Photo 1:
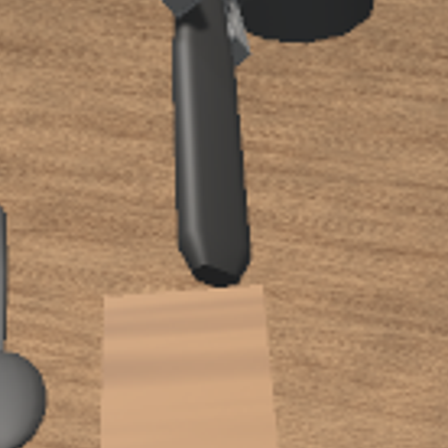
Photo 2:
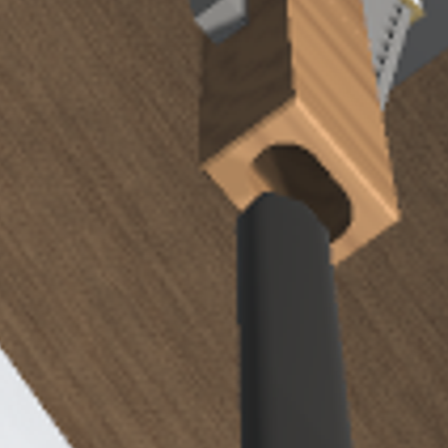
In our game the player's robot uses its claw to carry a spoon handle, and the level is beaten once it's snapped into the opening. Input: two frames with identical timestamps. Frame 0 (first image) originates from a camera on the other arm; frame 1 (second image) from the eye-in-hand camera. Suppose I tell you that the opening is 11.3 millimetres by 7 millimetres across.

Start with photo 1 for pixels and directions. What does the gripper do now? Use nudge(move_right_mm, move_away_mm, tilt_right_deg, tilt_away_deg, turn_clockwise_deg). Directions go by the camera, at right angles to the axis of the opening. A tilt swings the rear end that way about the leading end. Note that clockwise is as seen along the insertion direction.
nudge(-3.1, 0.1, 0, 0, 32)
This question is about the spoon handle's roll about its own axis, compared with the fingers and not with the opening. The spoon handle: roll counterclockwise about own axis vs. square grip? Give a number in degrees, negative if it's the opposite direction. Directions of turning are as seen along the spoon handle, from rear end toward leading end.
-26
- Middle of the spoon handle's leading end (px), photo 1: [216, 278]
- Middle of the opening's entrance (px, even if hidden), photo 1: [187, 329]
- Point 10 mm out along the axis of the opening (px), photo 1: [185, 258]
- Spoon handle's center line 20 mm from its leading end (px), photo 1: [208, 151]
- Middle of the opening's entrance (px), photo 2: [300, 195]
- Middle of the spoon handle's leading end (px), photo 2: [281, 209]
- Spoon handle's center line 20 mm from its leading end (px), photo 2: [290, 340]
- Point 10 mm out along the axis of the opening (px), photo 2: [305, 254]
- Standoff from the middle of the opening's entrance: 6.8 mm
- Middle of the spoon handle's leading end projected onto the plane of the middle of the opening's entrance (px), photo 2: [278, 170]
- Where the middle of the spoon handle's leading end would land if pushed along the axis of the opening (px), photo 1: [219, 327]
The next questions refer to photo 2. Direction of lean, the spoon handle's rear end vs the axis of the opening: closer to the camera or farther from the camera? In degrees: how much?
0 degrees
